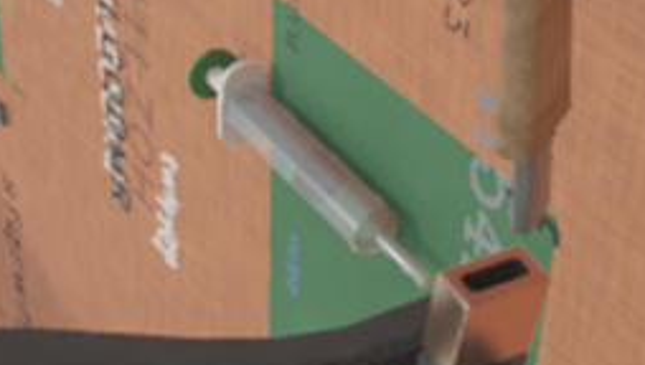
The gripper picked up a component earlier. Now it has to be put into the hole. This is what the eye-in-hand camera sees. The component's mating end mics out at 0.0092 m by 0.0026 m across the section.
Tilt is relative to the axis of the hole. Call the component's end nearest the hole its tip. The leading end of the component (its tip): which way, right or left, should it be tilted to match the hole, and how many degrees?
Left, 11°
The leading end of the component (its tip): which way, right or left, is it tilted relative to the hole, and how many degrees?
Right, 11°
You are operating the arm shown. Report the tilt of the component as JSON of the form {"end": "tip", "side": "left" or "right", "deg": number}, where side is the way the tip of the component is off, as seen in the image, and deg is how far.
{"end": "tip", "side": "right", "deg": 11}
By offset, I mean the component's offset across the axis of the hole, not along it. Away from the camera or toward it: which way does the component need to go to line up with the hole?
away
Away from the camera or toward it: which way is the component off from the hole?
toward
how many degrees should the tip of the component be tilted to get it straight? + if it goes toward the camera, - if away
-8°
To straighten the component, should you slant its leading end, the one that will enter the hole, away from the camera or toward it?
away
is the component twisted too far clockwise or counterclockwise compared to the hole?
counterclockwise
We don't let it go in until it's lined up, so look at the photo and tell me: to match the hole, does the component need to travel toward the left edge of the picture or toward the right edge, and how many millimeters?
Toward the left edge, 2.5 mm
